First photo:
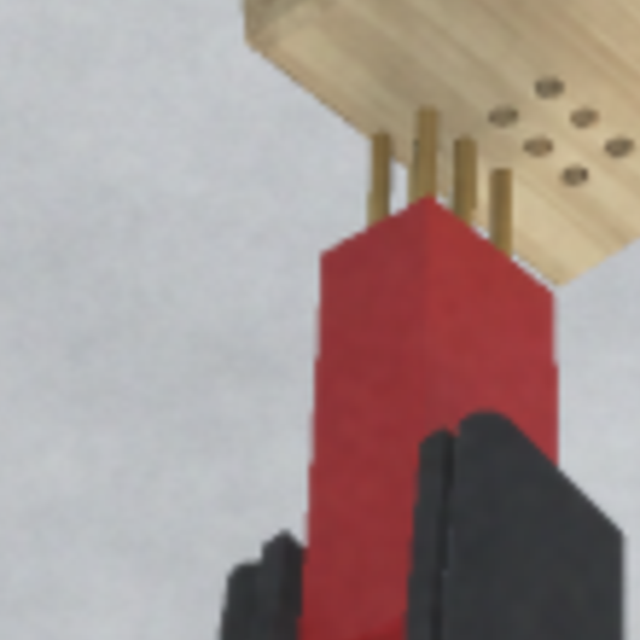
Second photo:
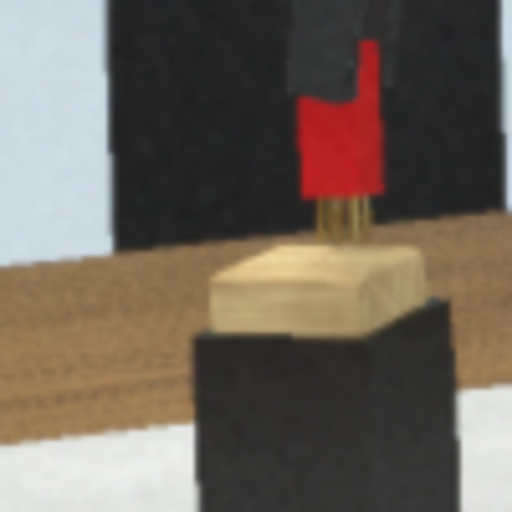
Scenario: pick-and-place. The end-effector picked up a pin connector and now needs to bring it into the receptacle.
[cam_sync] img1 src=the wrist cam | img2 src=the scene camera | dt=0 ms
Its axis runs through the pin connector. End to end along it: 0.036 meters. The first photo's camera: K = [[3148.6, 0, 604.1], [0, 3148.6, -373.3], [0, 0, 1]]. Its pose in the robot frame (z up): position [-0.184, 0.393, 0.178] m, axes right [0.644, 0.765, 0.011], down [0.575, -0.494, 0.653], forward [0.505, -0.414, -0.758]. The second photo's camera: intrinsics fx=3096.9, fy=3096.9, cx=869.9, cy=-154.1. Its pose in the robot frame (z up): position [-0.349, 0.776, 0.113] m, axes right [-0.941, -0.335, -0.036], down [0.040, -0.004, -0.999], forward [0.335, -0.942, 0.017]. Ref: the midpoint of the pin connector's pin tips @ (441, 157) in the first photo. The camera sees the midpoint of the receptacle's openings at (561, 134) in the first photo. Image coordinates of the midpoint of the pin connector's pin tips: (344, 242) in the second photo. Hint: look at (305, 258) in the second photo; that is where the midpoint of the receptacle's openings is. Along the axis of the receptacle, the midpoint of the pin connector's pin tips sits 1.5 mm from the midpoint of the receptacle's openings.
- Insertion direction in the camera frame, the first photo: [-0.11, -0.59, 0.80]
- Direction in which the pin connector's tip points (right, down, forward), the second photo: [0.04, 1.00, 0.01]
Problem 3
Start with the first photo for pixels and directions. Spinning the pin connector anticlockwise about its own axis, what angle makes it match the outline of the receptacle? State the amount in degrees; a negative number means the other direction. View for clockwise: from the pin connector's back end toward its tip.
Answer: 0
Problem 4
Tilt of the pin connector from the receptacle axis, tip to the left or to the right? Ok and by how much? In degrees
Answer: Right, 5°
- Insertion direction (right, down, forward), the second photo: [0.08, 0.99, 0.09]
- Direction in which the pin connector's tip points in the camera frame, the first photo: [-0.02, -0.64, 0.77]
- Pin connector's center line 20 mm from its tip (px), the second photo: (340, 129)
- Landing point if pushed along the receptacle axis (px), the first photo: (440, 139)
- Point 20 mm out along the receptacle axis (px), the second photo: (294, 146)
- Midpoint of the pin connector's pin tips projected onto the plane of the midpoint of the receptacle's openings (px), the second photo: (345, 251)
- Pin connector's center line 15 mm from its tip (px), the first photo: (437, 362)
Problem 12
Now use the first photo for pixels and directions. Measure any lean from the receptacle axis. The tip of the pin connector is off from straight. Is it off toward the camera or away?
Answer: toward
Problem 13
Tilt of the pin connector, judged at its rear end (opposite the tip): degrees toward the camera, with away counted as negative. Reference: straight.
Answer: -3°
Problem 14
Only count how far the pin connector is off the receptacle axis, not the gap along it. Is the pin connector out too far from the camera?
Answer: No
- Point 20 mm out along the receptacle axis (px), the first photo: (595, 394)
